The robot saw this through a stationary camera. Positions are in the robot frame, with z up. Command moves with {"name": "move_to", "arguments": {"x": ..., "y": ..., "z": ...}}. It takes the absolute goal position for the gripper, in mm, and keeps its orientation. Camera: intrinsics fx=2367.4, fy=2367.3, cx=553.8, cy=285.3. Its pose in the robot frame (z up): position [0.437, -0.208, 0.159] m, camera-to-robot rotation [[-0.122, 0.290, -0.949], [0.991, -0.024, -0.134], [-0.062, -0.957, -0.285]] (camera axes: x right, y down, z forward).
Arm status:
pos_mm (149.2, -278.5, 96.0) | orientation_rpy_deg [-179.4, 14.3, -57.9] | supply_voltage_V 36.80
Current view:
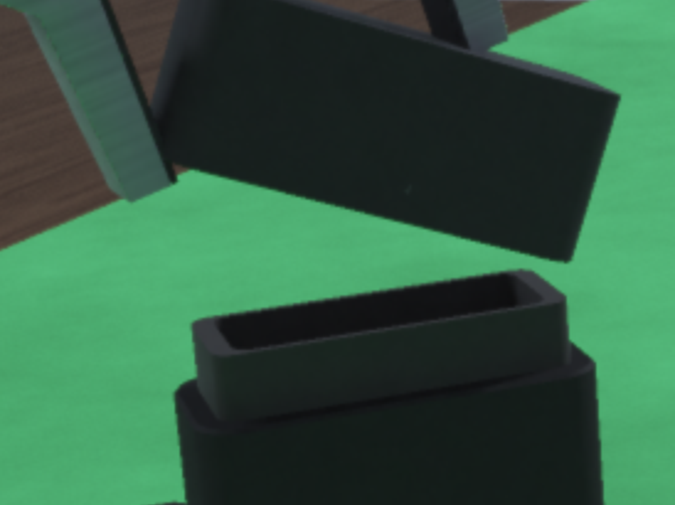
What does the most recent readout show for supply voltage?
36.80 V
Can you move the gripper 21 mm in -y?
{"name": "move_to", "arguments": {"x": 149.2, "y": -299.5, "z": 96.0}}
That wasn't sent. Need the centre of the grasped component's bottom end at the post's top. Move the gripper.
{"name": "move_to", "arguments": {"x": 129.4, "y": -281.3, "z": 74.8}}
